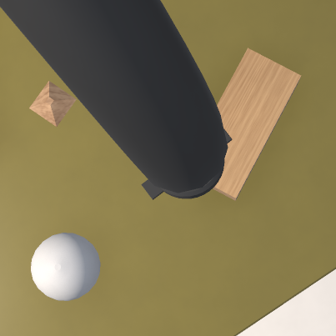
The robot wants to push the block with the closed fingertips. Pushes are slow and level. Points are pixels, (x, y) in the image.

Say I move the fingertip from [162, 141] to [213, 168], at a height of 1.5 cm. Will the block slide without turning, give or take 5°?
No
